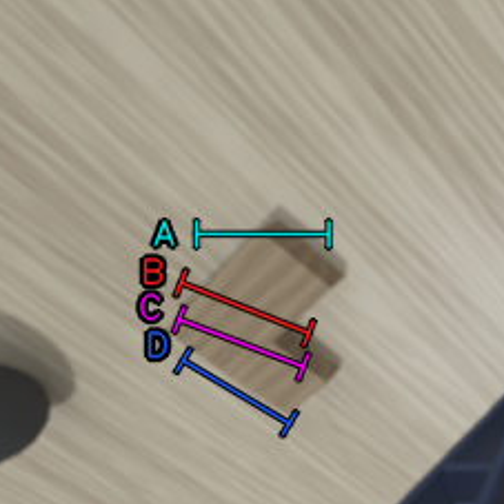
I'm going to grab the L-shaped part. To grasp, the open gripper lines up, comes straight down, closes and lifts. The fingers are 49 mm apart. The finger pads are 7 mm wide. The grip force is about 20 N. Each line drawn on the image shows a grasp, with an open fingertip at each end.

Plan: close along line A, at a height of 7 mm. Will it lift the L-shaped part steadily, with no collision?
No.
